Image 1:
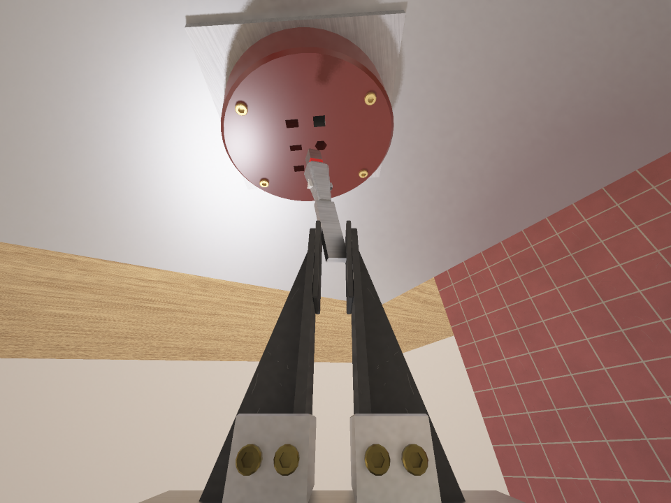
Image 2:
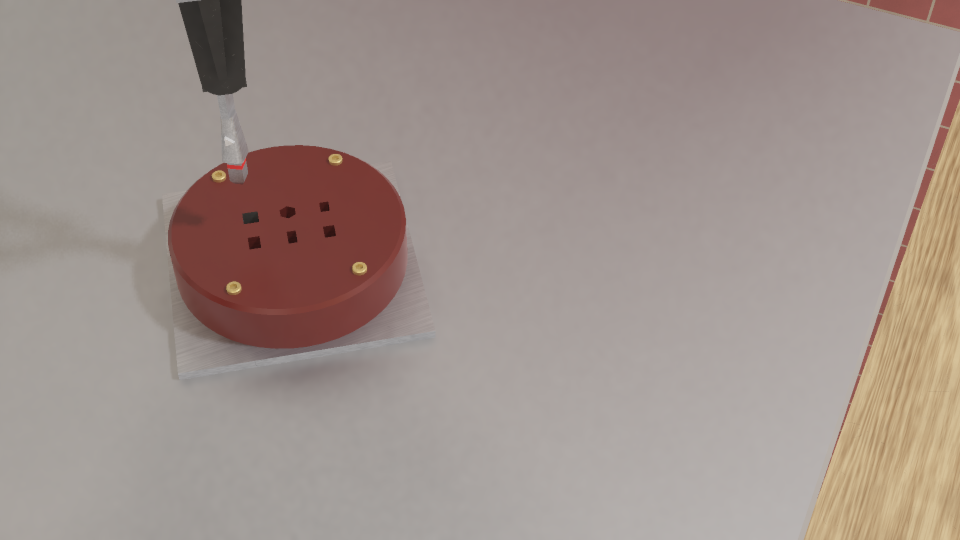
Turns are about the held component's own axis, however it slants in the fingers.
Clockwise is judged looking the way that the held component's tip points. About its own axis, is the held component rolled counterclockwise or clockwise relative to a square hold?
Clockwise
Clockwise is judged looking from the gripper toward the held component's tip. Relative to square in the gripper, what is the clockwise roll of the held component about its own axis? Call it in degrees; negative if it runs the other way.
20
